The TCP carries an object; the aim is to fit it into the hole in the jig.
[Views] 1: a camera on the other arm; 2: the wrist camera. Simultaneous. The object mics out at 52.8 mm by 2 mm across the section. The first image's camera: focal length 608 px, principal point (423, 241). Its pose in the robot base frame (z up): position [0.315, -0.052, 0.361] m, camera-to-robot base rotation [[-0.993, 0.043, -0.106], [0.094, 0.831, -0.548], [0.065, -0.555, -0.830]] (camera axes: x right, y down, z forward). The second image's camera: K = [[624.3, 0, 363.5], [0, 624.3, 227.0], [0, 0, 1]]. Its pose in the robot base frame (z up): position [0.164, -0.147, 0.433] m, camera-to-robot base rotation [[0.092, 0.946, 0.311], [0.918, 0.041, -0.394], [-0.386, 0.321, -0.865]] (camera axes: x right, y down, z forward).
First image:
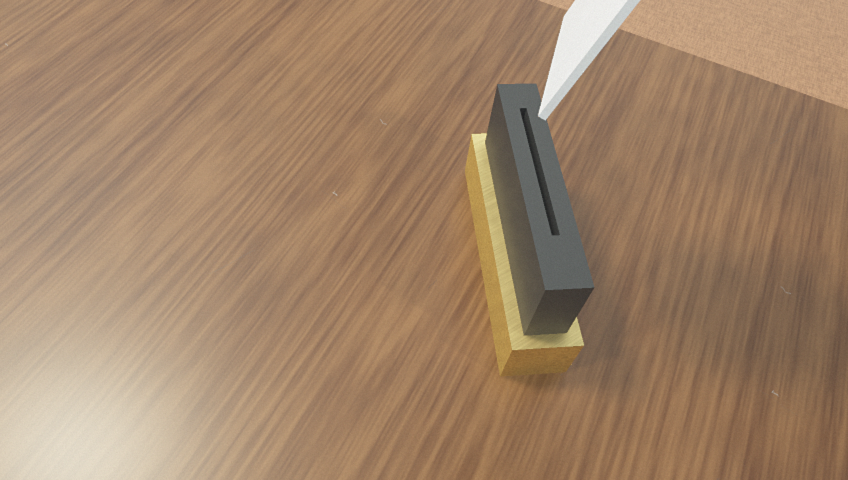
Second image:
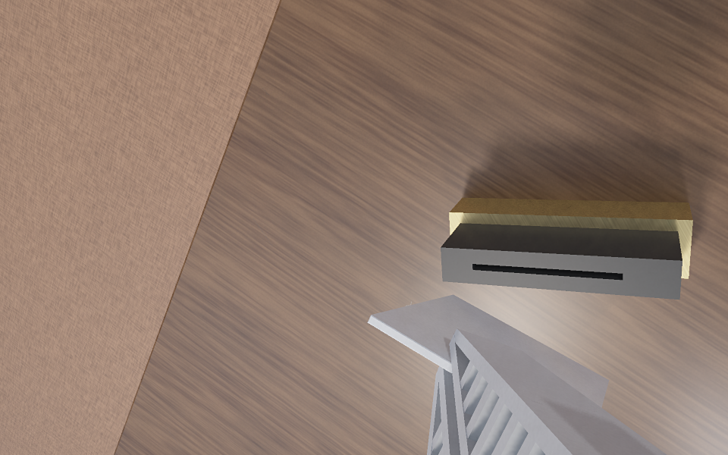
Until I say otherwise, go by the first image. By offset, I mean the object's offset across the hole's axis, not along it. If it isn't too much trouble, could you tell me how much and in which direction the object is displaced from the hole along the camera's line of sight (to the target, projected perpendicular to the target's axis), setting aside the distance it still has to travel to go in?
2 mm toward the camera

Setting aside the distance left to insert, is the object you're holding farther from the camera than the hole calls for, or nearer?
Nearer

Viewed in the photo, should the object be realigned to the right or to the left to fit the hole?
Right

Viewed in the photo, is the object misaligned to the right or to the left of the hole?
Left

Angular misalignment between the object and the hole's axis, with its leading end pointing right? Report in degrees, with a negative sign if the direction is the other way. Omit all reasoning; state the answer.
-18

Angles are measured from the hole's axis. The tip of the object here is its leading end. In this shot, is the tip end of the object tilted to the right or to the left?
It's tilted to the left.

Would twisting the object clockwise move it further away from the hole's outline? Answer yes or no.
Yes

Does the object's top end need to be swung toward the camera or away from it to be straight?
The top end needs to be swung toward the camera.

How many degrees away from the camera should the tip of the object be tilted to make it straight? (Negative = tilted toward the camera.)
10°
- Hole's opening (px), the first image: (538, 167)
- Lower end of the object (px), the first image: (555, 63)
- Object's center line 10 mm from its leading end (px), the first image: (577, 32)
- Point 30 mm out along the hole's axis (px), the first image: (561, 97)
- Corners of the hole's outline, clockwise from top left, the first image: (519, 108), (526, 108), (560, 235), (551, 235)
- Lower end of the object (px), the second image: (525, 337)
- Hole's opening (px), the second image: (544, 271)
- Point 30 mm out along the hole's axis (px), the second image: (531, 306)
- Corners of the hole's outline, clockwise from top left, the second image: (472, 263), (623, 273), (622, 280), (472, 269)
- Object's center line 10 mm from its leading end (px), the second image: (519, 342)
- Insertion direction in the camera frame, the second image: [0.39, -0.32, 0.86]
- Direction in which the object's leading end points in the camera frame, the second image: [0.41, 0.03, 0.91]
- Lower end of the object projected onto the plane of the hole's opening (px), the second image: (544, 283)
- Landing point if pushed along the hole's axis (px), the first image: (523, 167)

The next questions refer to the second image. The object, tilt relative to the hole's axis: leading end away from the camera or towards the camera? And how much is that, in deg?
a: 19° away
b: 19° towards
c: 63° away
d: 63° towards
a

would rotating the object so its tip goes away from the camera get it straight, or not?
no

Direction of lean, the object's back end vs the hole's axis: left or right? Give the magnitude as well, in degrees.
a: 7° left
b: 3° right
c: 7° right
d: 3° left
a
